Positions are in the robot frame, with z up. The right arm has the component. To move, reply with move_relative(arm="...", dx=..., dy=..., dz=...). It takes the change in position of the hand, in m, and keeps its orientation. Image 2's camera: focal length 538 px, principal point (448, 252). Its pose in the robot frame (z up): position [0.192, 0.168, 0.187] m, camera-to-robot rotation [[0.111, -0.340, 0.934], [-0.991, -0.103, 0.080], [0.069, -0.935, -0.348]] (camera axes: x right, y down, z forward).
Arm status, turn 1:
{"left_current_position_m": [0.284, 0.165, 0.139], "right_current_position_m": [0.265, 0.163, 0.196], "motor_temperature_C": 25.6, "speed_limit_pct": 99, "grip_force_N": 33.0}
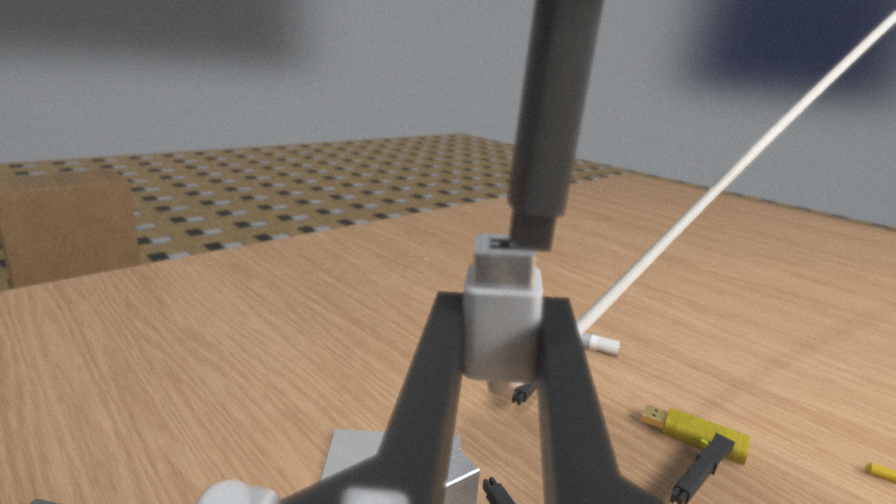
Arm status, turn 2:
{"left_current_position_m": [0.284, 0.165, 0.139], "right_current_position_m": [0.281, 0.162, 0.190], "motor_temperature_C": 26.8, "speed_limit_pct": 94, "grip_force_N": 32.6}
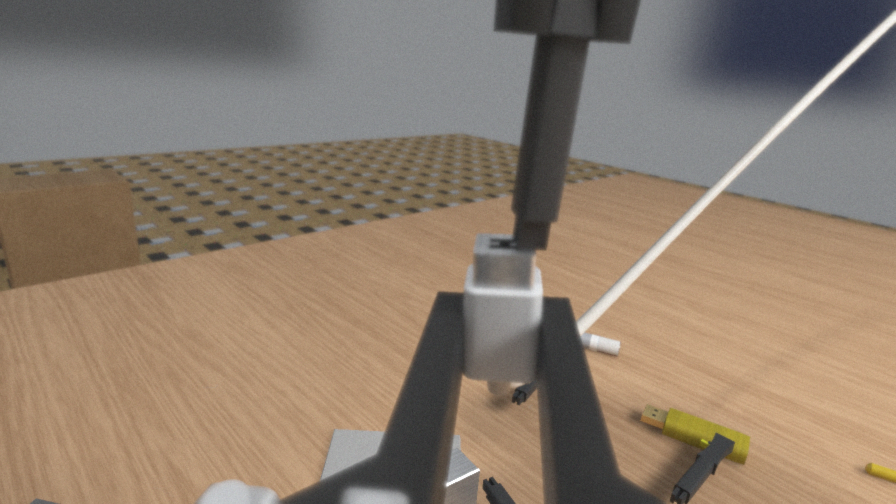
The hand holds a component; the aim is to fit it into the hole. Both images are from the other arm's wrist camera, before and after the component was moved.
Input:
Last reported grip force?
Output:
32.6 N

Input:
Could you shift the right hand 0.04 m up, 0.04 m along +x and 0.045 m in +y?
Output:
move_relative(arm="right", dx=0.040, dy=0.045, dz=0.040)

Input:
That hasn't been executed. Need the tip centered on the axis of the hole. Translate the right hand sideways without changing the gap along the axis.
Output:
move_relative(arm="right", dx=0.002, dy=0.004, dz=0.000)
